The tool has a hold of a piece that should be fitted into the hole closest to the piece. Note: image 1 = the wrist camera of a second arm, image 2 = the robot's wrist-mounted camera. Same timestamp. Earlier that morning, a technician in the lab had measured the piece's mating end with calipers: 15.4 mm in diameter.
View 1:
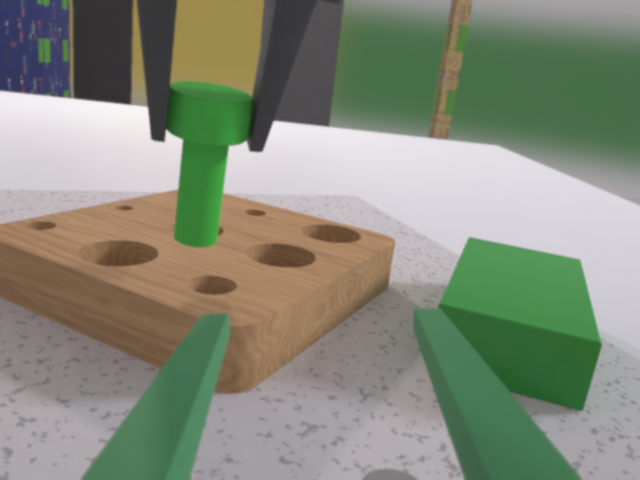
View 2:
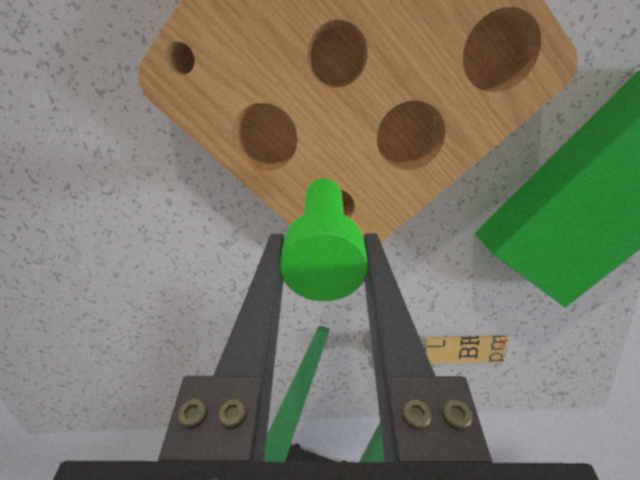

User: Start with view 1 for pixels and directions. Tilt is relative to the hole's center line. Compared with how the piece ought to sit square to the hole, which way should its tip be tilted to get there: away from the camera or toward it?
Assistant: Toward it
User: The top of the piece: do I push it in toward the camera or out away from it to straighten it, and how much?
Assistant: Out away from the camera, 7.7 degrees
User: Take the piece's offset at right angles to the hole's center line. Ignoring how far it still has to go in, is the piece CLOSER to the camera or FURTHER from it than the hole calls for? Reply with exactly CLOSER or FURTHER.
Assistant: FURTHER
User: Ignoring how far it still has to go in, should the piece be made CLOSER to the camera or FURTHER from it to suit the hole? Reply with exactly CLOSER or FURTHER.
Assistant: CLOSER
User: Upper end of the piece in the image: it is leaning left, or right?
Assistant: right
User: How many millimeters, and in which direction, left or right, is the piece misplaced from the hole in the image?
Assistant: 6.8 mm, left
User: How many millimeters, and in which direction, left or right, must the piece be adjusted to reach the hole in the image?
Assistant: 6.8 mm, right
